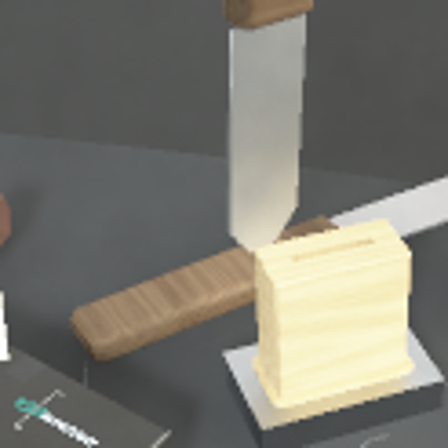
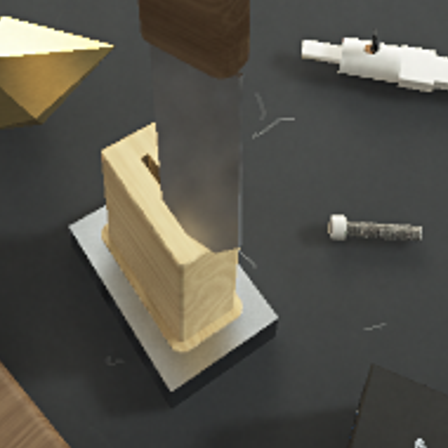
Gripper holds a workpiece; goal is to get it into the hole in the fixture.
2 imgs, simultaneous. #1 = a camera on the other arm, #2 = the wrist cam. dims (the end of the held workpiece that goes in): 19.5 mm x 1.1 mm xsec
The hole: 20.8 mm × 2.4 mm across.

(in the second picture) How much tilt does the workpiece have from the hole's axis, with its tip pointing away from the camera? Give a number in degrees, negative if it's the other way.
-2.9
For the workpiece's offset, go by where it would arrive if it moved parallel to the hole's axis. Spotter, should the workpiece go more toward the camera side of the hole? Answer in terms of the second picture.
No
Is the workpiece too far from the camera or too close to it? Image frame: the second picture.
Too close to the camera, by 15.3 mm.
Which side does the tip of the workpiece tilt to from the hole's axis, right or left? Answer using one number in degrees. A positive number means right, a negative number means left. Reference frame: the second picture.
+2.1
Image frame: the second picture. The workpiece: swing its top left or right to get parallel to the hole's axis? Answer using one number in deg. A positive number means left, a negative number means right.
-2.1
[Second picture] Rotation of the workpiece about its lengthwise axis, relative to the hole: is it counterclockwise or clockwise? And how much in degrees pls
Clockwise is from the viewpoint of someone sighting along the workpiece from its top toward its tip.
19.6° counterclockwise
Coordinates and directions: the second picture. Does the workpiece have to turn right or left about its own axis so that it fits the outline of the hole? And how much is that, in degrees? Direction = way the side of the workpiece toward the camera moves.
19.6° left
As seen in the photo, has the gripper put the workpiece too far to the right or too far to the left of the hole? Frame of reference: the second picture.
It has put it too far to the right.
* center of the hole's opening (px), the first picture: (332, 250)
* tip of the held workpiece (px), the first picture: (261, 247)
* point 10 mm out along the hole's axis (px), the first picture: (332, 215)
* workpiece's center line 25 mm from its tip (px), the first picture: (264, 155)
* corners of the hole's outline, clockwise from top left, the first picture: (289, 256), (370, 238), (374, 243), (293, 262)
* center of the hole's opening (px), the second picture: (168, 188)
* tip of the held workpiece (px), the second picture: (201, 243)
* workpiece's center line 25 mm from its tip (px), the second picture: (198, 170)
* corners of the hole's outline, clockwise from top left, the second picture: (139, 158), (148, 153), (198, 220), (189, 226)
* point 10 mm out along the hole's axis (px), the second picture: (168, 163)
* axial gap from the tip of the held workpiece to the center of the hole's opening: 3.8 mm
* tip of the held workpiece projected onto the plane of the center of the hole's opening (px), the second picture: (201, 252)
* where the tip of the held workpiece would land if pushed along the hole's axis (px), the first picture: (262, 259)
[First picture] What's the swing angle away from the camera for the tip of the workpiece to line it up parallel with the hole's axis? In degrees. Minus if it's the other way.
+1.3
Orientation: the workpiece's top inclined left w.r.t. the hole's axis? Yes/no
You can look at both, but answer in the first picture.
no
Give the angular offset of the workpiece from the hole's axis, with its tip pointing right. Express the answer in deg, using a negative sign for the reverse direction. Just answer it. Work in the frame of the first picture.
-3.3
